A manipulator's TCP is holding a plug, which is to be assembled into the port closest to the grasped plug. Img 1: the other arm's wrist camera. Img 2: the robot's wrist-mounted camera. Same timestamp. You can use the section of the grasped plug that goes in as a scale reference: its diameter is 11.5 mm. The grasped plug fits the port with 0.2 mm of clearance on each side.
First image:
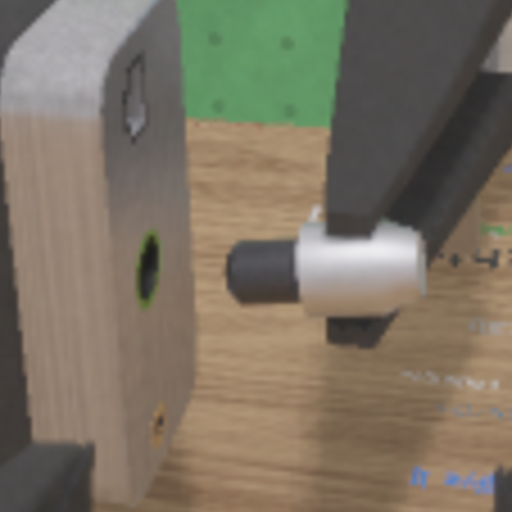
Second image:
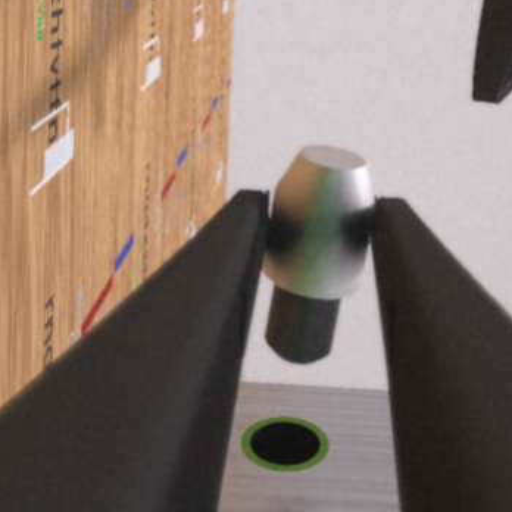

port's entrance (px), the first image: (148, 269)
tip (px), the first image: (231, 273)
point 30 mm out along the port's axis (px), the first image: (310, 285)
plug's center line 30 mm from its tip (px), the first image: (397, 265)
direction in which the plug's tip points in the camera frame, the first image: [-0.97, 0.08, 0.23]
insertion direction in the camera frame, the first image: [-0.97, -0.06, 0.23]
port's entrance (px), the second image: (285, 442)
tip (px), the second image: (296, 350)
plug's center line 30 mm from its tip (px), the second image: (328, 180)
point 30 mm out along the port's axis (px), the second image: (293, 269)
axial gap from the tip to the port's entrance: 15.8 mm
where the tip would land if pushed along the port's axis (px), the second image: (292, 440)
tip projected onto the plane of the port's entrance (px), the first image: (146, 265)

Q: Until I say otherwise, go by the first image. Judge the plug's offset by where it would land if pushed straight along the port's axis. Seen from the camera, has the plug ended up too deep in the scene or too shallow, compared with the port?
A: Too shallow

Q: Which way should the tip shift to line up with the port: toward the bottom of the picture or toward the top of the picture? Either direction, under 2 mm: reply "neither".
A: neither

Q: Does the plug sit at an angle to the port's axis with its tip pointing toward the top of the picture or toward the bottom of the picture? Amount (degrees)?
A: down, 8°

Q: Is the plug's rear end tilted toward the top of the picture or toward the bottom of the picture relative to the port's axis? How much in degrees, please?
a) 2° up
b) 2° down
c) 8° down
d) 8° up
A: d

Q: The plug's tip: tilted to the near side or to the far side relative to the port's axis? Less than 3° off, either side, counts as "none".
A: none
